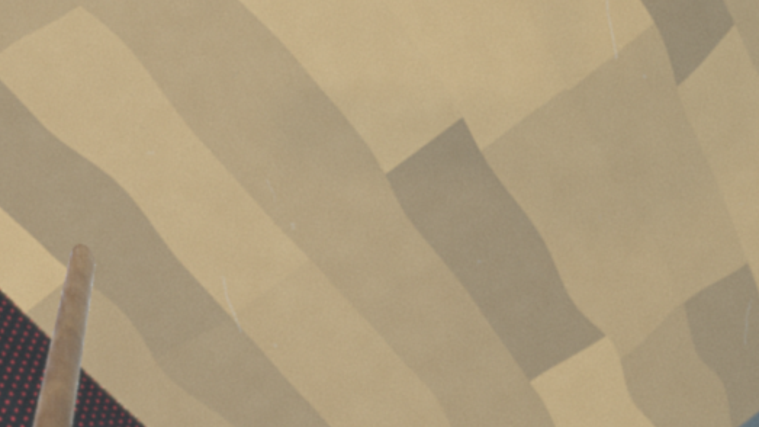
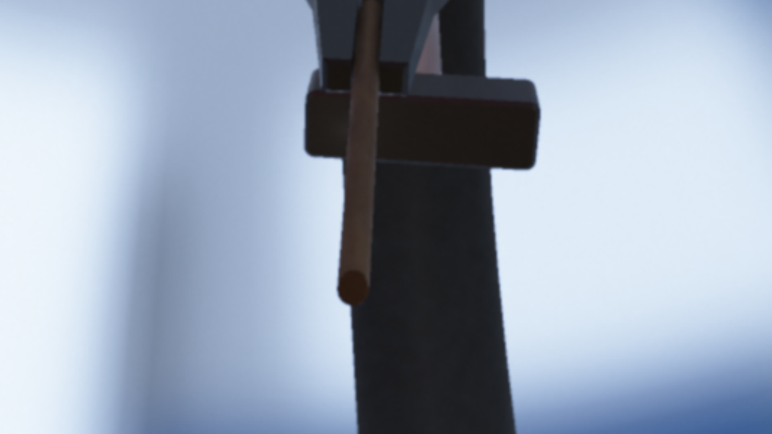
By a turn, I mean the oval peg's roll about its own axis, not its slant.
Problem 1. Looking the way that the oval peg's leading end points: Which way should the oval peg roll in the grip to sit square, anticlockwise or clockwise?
Clockwise
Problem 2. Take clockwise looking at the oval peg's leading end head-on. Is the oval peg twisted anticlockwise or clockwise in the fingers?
Clockwise
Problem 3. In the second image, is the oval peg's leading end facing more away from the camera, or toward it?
Toward
